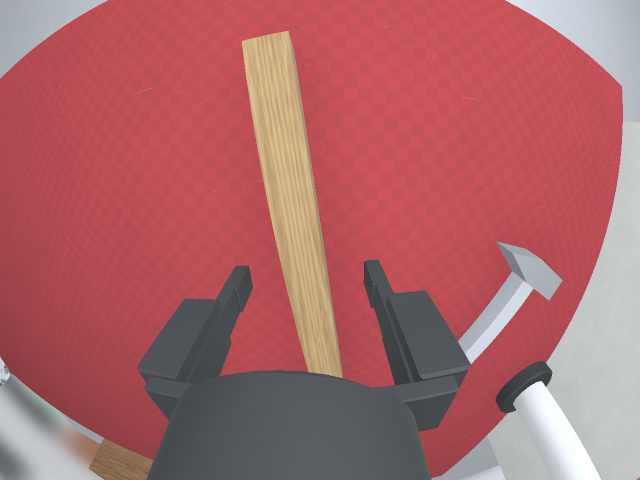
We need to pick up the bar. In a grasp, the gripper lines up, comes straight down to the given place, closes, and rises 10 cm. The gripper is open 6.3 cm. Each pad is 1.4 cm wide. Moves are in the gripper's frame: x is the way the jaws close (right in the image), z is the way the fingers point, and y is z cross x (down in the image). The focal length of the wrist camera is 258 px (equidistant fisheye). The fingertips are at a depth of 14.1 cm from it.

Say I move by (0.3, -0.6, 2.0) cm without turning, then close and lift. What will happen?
It's held firmly, and lifts cleanly.

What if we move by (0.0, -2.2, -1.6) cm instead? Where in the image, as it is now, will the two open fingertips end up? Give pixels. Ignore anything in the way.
(235, 252) and (370, 246)

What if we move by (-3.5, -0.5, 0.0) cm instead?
(195, 269) and (300, 266)

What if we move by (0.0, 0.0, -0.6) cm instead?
(248, 282) and (365, 277)
